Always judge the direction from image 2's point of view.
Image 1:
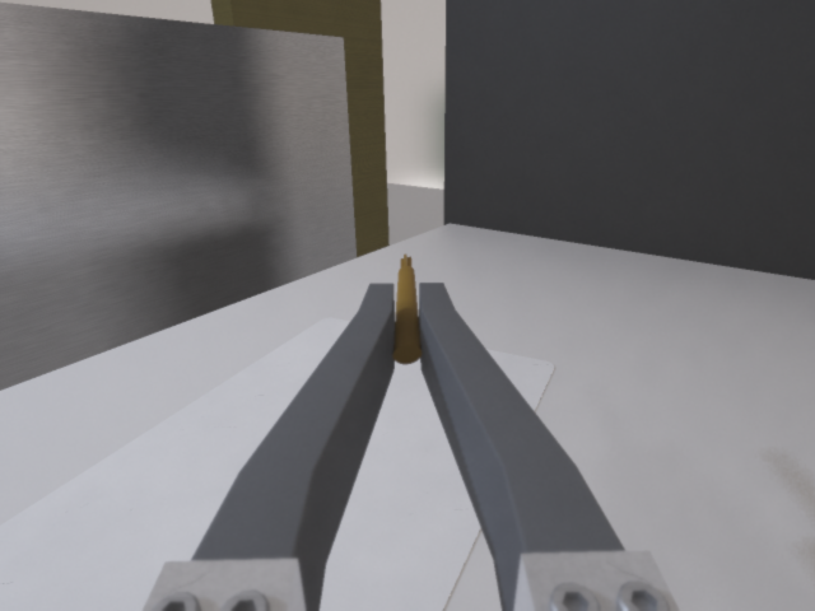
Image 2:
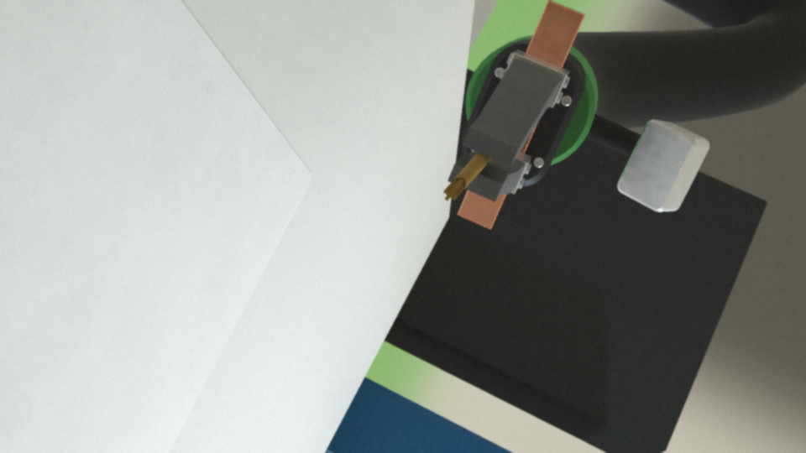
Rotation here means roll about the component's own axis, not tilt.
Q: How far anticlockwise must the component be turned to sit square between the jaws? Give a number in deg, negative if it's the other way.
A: 13
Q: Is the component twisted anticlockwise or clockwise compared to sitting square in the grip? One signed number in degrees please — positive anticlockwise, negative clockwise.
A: -13
